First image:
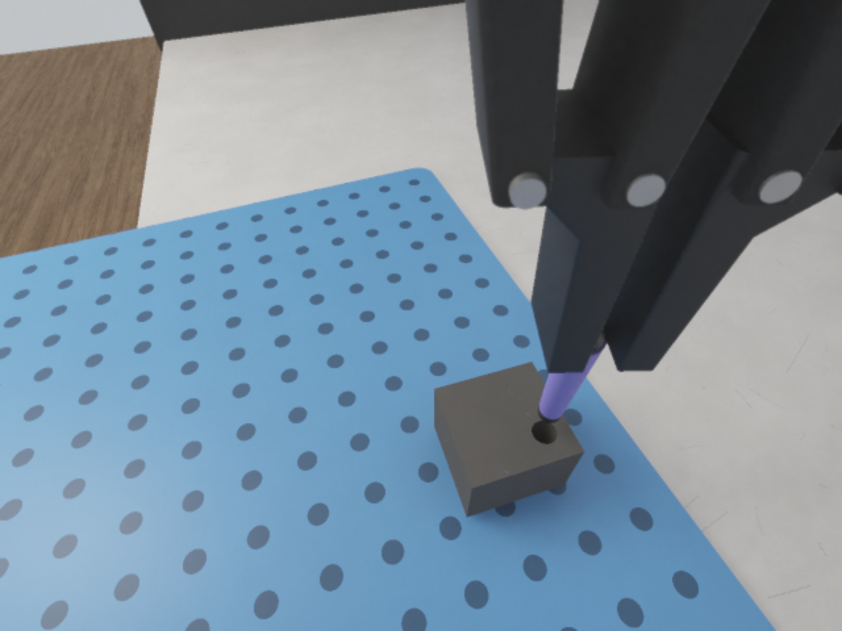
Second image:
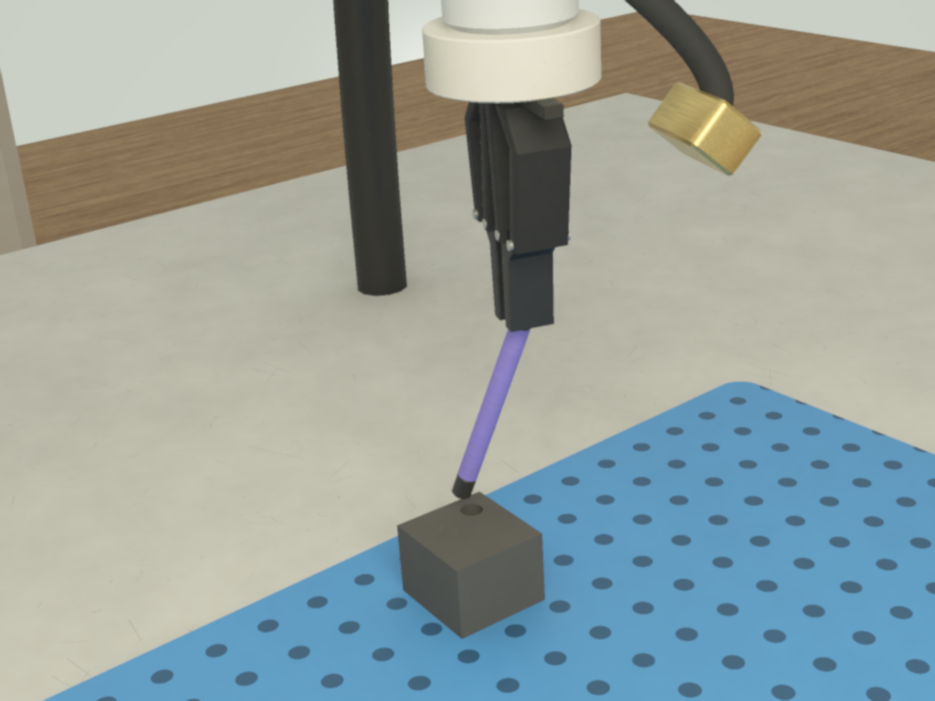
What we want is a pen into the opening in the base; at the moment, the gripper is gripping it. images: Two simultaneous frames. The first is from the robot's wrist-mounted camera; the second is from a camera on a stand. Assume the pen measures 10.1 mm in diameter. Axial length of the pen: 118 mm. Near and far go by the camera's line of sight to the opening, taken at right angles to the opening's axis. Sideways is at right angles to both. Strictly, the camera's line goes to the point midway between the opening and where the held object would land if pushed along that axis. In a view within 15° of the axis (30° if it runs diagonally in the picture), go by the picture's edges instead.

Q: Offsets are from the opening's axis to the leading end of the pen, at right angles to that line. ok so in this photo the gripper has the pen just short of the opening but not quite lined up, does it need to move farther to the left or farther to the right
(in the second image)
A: farther to the right

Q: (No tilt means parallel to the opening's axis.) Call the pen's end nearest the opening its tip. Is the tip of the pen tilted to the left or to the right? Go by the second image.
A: The tip is tilted to the left.

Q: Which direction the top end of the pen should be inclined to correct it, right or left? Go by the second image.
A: It should be inclined to the left.

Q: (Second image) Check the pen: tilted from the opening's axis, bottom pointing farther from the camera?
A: yes

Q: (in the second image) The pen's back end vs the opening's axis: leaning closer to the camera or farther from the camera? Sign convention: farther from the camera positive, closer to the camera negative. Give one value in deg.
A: -4.1
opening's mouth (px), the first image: (544, 432)
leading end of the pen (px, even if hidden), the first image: (549, 412)
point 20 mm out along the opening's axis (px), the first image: (553, 410)
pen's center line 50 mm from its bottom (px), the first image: (562, 384)
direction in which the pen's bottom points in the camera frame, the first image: [0.18, 0.39, 0.90]
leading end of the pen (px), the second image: (460, 494)
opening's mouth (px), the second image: (471, 509)
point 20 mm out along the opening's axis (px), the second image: (469, 475)
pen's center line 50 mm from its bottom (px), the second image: (490, 411)
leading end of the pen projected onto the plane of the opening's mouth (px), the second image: (461, 510)
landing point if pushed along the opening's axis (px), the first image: (545, 422)
